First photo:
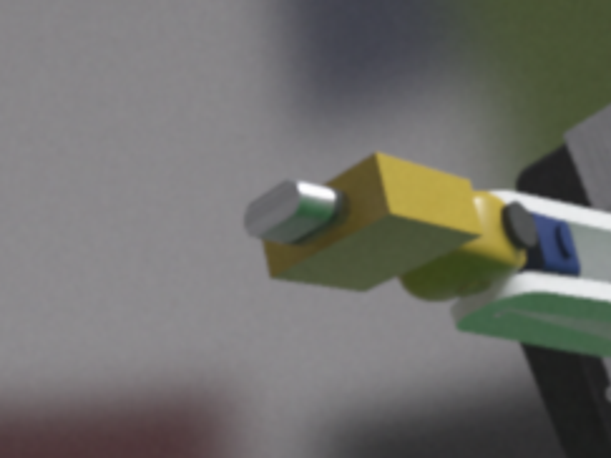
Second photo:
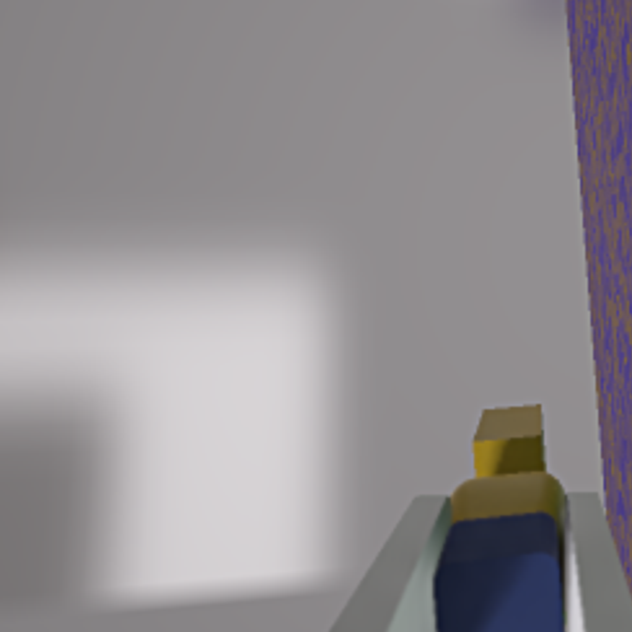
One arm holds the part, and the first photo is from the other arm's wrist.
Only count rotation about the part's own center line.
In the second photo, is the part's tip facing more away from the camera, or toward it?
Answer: Away
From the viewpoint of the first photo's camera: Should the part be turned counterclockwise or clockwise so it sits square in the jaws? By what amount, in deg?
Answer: Counterclockwise, 5°
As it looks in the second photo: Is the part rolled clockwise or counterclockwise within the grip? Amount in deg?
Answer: Counterclockwise, 5°
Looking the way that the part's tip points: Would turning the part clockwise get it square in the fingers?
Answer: Yes
